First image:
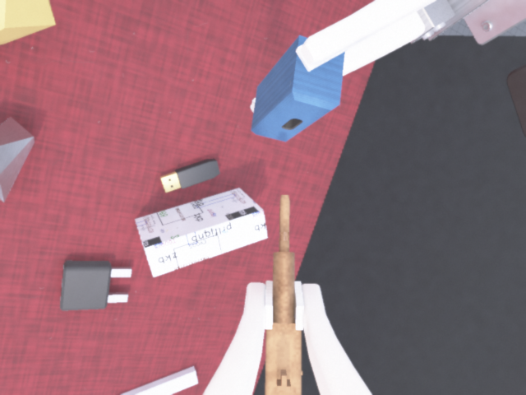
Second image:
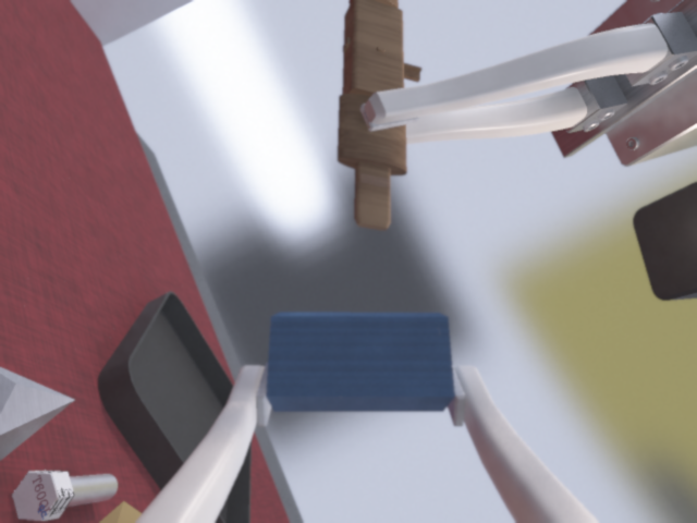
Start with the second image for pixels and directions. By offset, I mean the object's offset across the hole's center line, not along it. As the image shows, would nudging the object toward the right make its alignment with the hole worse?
Yes
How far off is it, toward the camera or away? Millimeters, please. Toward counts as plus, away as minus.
-1 mm
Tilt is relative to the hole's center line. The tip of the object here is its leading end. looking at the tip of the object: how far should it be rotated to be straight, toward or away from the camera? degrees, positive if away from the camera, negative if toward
-6°
